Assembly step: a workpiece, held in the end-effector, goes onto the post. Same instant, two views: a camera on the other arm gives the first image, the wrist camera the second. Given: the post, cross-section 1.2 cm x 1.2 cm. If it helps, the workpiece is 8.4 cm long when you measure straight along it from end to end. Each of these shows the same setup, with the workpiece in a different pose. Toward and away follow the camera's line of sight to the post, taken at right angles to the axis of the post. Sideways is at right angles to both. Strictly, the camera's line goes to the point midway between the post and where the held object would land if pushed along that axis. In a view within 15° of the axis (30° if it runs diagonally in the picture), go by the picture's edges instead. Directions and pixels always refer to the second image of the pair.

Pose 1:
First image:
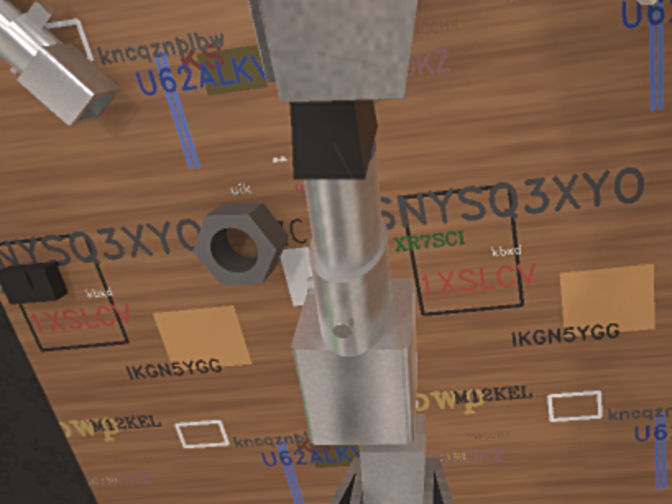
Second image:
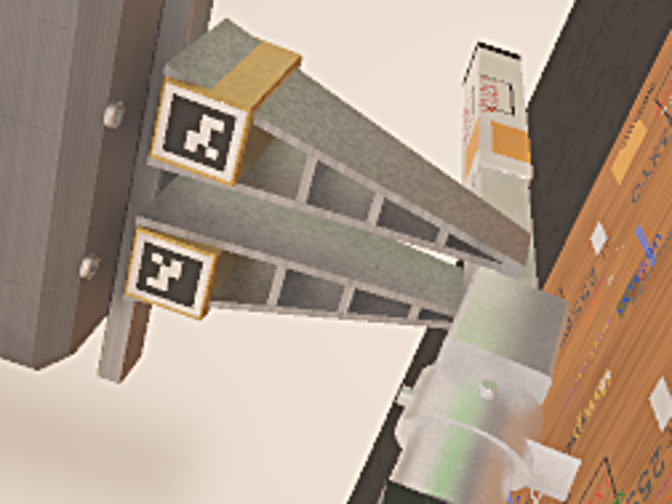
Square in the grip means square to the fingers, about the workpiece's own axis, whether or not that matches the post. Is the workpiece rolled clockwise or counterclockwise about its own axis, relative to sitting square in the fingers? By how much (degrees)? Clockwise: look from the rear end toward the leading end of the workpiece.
Clockwise, 19°
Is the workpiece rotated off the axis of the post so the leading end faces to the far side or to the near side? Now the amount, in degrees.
Far side, 5°
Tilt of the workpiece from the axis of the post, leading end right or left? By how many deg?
Right, 12°
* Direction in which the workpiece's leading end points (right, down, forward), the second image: [0.18, -0.46, 0.87]
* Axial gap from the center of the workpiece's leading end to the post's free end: 6.3 mm

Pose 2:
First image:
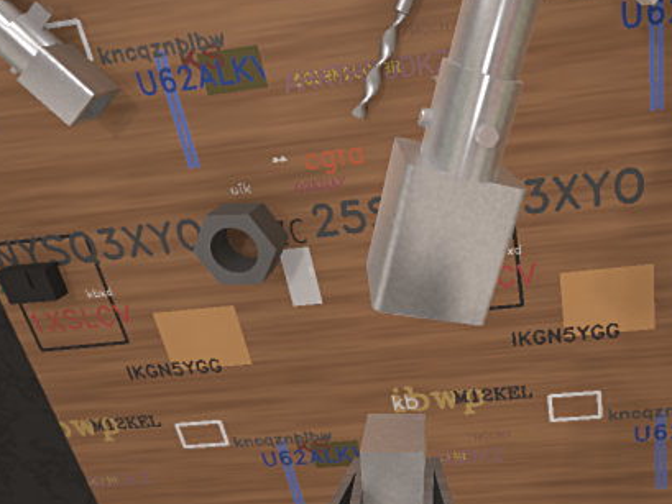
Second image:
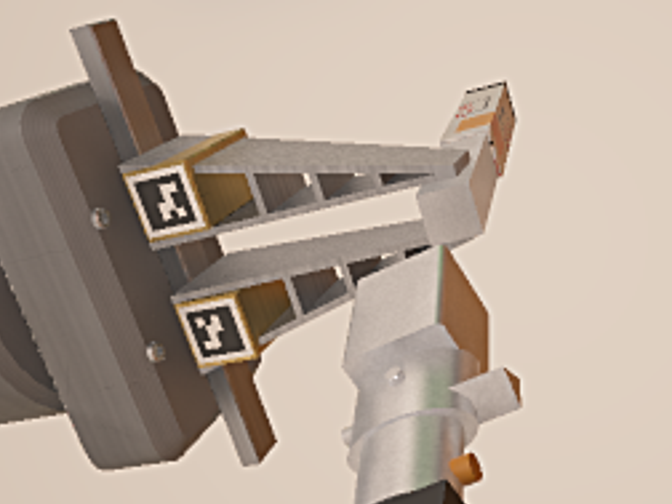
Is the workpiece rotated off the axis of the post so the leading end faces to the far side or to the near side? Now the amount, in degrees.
Near side, 12°
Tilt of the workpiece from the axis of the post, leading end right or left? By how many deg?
Left, 9°
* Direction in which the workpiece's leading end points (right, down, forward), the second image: [-0.04, -0.53, 0.85]
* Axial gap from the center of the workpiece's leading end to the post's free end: 31.9 mm

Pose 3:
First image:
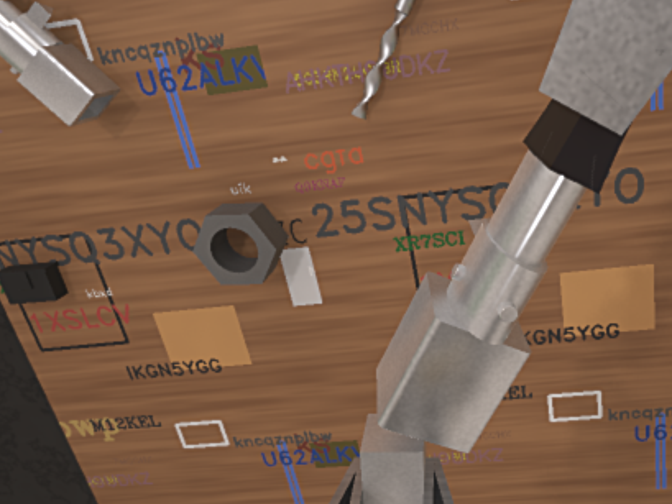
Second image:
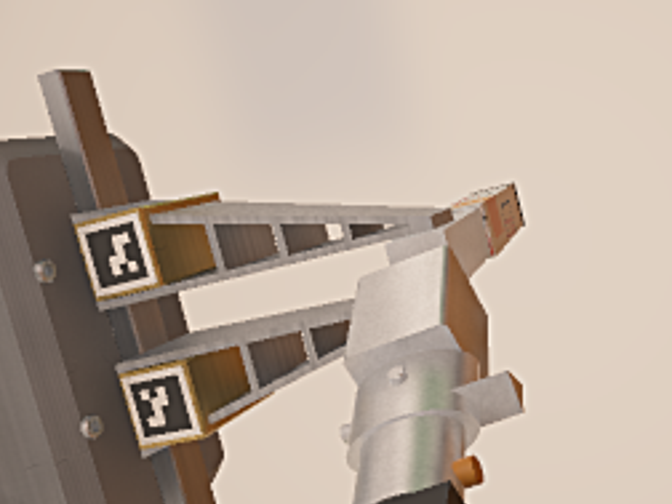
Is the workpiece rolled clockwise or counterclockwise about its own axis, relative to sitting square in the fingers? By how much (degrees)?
Counterclockwise, 23°
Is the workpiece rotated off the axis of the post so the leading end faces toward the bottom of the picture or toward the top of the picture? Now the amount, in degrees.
Up, 25°
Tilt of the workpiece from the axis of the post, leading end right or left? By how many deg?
Left, 7°
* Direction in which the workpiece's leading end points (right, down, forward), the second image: [-0.04, -0.53, 0.85]
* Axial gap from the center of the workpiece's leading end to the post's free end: 5.3 mm
